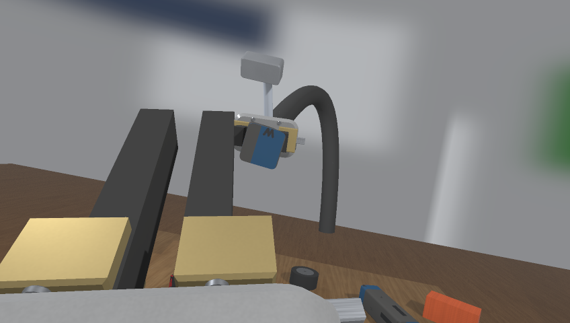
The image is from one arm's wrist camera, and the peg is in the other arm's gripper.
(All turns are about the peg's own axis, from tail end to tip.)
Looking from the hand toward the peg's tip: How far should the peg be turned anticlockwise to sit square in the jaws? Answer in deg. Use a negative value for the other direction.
-10
